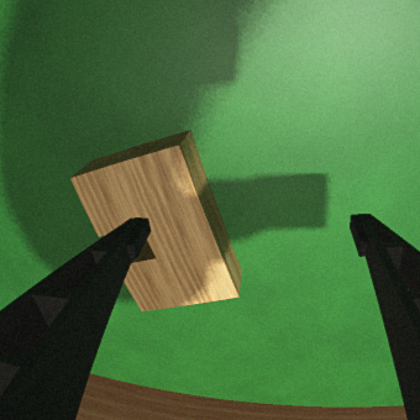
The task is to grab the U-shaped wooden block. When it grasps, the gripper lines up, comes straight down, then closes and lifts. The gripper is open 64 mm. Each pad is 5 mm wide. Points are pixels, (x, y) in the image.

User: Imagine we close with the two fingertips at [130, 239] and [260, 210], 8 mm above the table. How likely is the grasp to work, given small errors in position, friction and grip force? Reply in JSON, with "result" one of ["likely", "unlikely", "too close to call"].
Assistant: {"result": "too close to call"}
